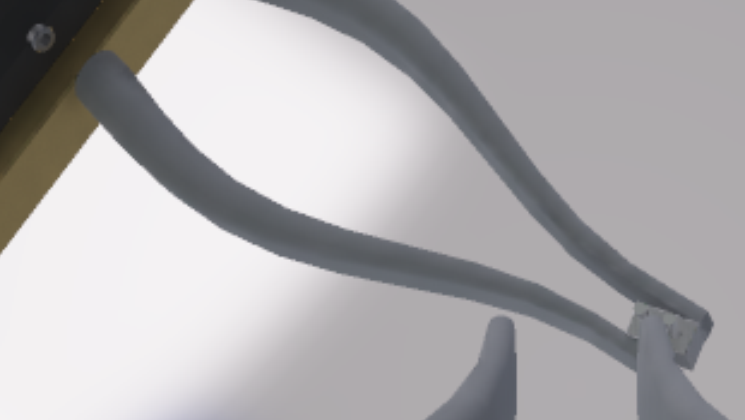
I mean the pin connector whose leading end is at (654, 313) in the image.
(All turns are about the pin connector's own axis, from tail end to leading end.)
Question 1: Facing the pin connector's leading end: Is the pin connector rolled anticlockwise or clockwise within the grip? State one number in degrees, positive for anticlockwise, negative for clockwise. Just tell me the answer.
10

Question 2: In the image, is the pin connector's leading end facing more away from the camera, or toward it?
Toward
